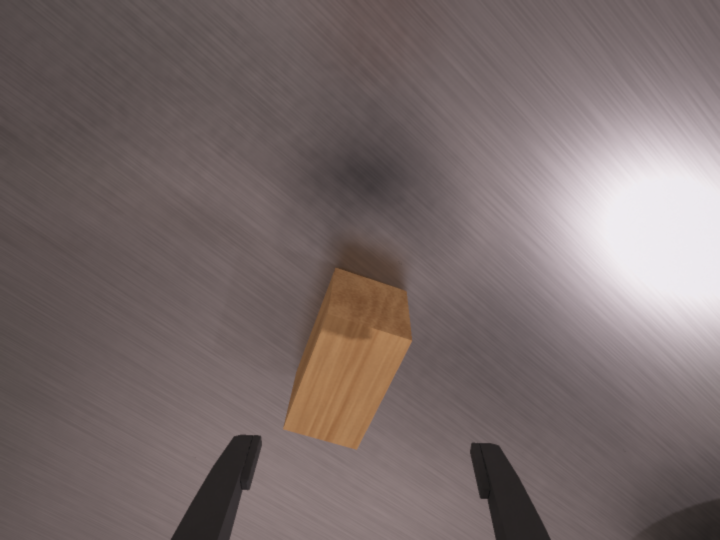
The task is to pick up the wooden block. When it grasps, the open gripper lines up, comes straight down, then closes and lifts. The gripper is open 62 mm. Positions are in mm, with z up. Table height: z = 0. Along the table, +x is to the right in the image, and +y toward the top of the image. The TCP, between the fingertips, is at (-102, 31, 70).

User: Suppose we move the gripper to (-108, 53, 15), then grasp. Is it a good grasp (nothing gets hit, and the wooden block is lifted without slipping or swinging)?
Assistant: No.
